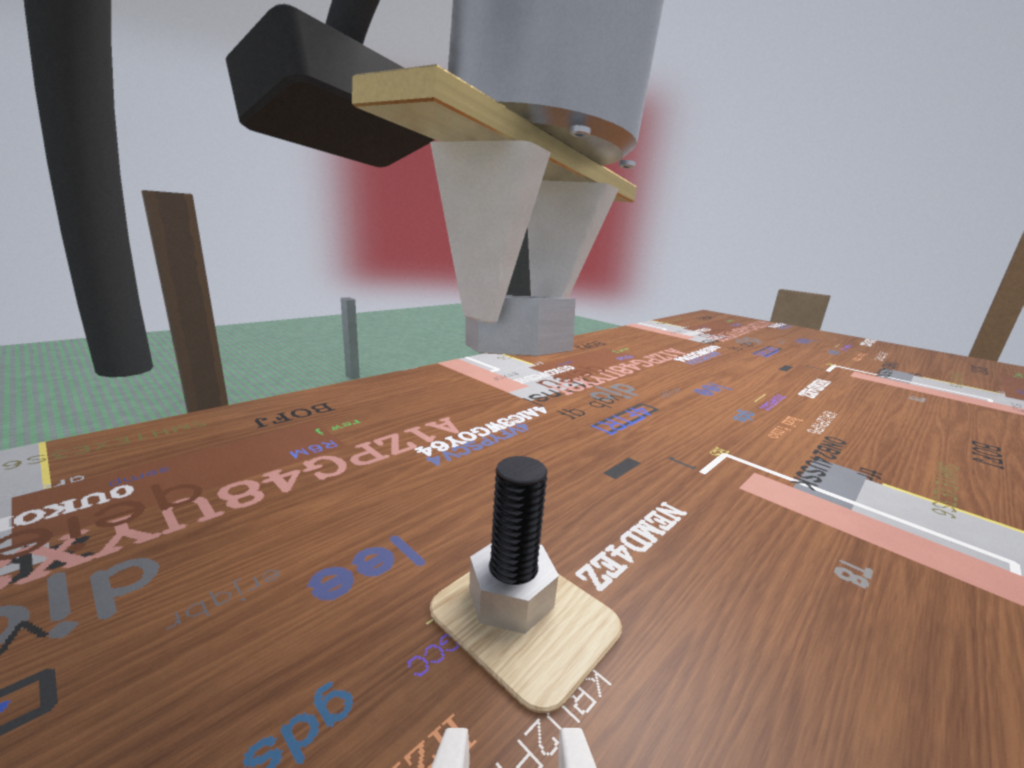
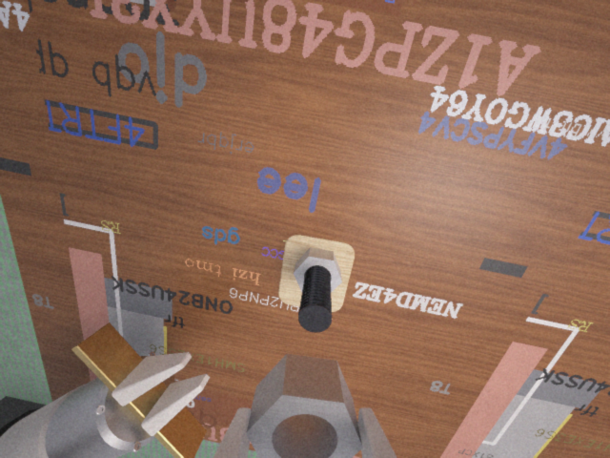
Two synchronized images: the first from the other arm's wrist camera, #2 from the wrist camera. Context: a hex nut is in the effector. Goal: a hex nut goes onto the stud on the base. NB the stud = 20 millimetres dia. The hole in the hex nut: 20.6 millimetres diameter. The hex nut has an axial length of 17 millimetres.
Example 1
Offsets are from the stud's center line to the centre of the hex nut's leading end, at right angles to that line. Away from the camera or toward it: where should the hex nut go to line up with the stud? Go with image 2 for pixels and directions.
Away from it
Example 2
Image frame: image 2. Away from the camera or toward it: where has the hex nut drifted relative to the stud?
Toward it
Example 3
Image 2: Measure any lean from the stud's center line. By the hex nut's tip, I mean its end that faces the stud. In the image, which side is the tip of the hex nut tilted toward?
Left
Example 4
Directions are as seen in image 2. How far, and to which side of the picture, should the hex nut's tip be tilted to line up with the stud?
4° to the right
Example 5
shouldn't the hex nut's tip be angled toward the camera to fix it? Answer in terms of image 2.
yes
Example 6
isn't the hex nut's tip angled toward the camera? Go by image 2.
no
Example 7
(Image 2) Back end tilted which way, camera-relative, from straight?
Toward the camera.
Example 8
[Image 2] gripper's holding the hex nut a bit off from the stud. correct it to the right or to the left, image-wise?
to the right
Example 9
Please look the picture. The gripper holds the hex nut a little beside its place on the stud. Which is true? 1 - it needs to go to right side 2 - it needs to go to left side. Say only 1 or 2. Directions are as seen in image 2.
1
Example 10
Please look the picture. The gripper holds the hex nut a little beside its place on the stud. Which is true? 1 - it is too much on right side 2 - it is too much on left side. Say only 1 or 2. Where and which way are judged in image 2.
2
